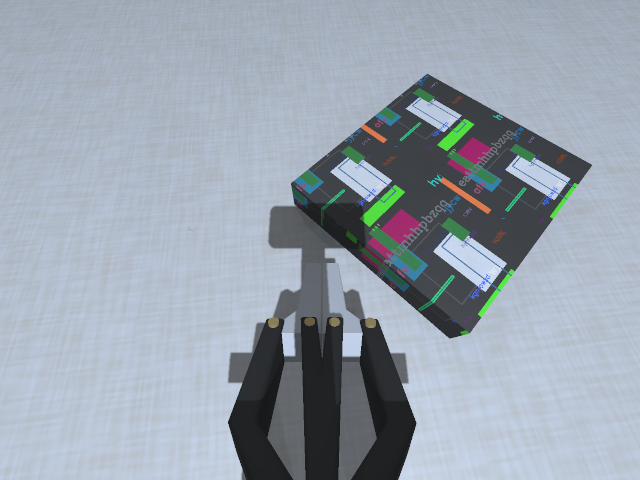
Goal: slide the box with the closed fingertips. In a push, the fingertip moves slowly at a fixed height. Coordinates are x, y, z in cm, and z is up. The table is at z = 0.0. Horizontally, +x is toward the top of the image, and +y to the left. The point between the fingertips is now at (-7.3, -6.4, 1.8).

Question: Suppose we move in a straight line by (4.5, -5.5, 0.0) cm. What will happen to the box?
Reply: It slides along with almost no turn.
